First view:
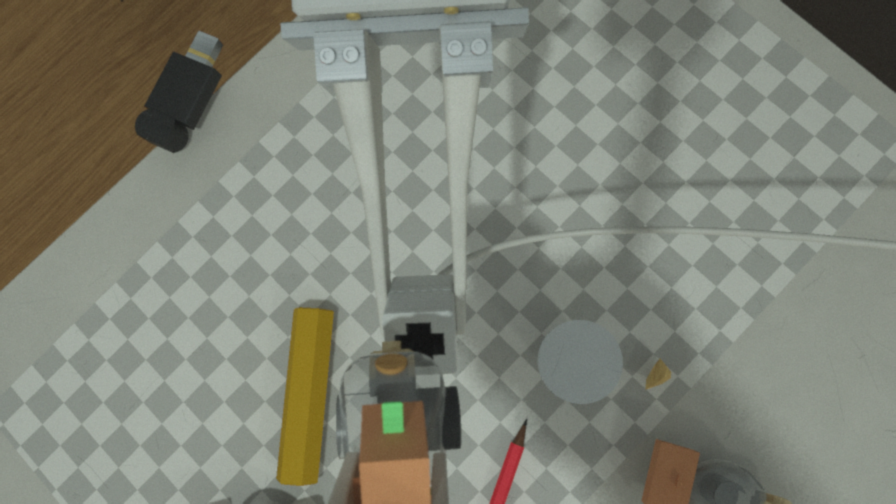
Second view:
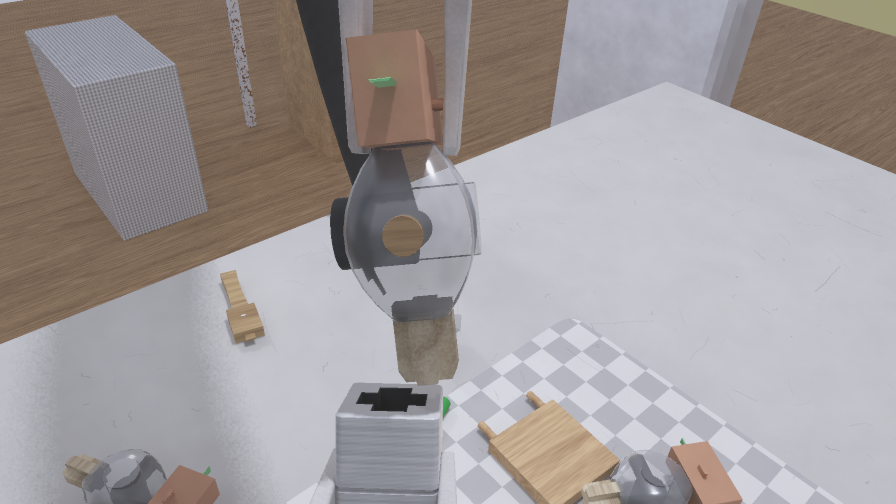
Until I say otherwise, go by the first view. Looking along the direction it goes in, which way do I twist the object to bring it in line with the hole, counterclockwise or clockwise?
Twist it 3° counterclockwise.
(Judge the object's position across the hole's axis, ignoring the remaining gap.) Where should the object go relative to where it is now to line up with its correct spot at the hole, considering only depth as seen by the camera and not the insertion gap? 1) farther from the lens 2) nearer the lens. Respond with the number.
2
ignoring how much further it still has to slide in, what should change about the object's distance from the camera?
make it closer
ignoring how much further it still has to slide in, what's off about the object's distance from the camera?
it's too far
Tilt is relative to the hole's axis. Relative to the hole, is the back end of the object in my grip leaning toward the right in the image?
Yes
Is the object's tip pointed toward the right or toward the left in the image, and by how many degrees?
Toward the left, 7°
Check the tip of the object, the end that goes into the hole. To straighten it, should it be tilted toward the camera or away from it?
Toward the camera
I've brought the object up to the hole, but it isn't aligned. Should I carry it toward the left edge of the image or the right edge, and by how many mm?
The right edge, 9 mm
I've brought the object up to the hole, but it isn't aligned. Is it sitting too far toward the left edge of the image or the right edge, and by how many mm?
The left edge, 9 mm
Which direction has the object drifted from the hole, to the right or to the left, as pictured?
It has drifted to the left.
